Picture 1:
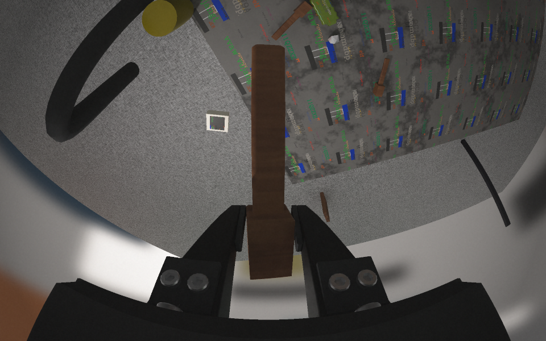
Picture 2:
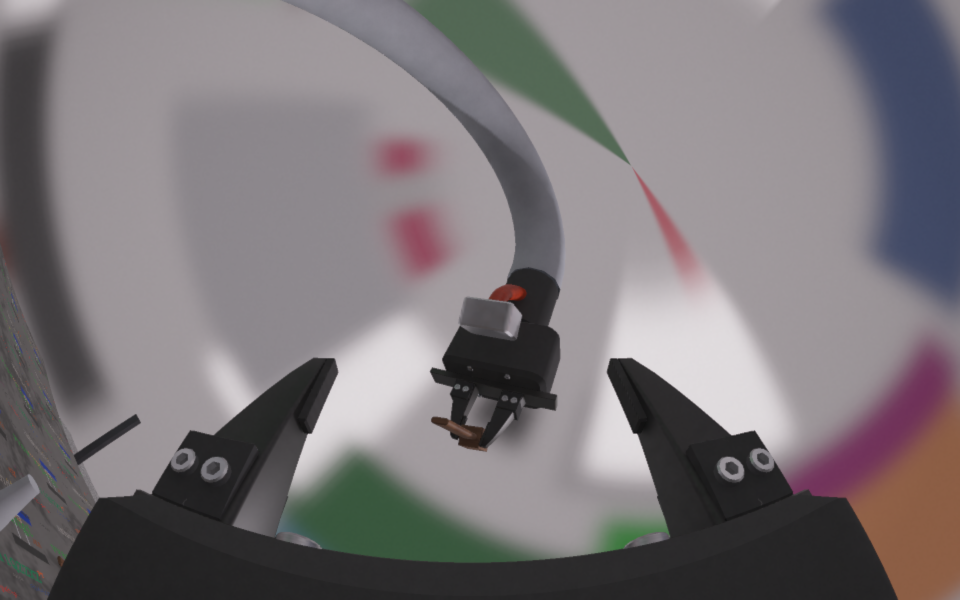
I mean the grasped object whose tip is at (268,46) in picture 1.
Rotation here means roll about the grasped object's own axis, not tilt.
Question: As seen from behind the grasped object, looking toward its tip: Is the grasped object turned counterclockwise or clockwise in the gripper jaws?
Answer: clockwise
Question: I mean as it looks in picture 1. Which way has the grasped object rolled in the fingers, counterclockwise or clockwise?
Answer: clockwise
